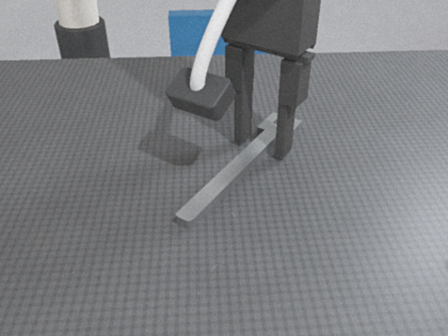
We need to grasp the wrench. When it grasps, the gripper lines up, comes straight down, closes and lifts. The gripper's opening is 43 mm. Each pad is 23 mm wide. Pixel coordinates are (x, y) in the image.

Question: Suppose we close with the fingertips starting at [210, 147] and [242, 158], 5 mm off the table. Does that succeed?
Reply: No
